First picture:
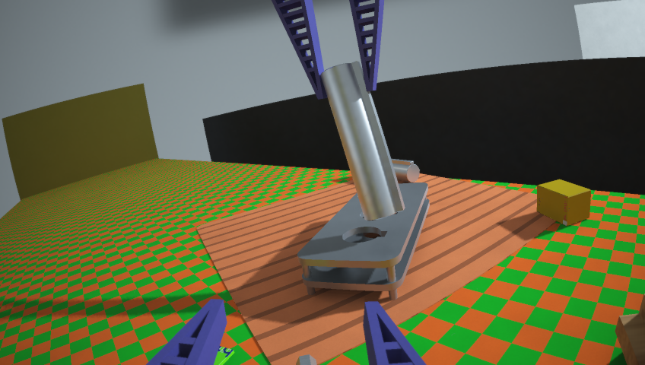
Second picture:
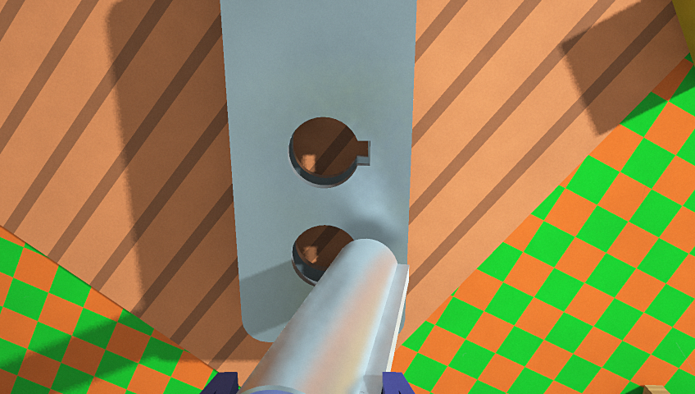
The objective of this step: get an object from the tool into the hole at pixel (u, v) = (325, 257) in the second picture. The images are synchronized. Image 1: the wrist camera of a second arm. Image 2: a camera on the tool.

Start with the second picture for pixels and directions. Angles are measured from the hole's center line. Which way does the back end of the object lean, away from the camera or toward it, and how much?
Toward the camera, 6 degrees.
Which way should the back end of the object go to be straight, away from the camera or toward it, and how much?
Away from the camera, 6 degrees.
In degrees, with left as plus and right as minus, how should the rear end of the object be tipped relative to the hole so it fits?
-11°
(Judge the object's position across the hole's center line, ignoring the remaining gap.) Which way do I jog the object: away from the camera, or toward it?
away
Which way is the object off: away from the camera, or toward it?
toward
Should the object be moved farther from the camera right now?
Yes
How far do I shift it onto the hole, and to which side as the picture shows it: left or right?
15.3 mm to the left
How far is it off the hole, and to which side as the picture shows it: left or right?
15.3 mm to the right
